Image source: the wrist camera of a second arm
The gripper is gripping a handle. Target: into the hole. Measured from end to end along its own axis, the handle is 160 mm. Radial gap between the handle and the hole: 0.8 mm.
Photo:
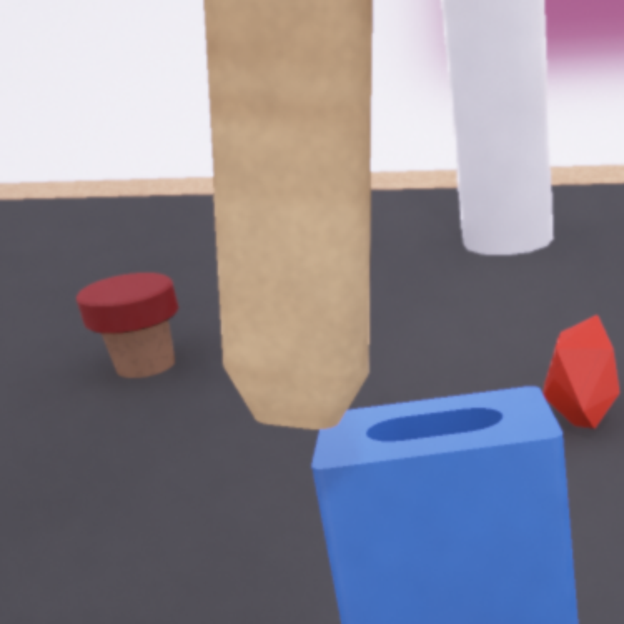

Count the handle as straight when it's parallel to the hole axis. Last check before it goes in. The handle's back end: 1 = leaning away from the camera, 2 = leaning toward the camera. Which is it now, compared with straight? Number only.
2

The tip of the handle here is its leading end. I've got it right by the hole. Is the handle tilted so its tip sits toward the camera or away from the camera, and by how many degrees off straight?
Tip away from the camera, 6°

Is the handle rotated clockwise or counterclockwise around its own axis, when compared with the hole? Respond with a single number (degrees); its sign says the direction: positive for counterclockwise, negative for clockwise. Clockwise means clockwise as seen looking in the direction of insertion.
-13

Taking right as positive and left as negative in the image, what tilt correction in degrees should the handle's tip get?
9°

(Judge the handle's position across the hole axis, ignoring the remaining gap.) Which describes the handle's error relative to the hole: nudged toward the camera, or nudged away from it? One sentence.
It's nudged toward the camera.

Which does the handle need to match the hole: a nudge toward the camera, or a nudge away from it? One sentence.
It needs a nudge away from the camera.
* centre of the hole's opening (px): (434, 424)
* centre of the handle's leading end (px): (297, 418)
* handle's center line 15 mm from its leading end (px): (293, 213)
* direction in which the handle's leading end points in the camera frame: [-0.07, 0.90, 0.42]
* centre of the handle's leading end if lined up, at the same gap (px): (426, 365)
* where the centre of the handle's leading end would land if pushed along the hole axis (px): (310, 484)
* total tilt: 11°
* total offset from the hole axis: 14.5 mm
